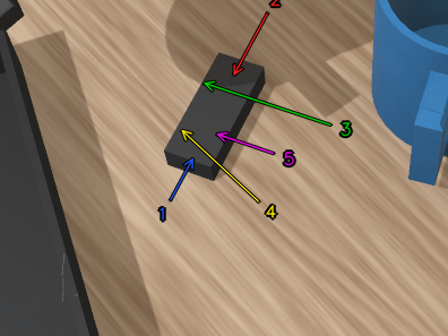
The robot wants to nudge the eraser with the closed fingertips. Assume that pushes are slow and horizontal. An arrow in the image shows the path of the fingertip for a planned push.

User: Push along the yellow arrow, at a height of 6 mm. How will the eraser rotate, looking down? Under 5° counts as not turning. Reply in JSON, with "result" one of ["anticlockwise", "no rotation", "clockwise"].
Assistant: {"result": "clockwise"}
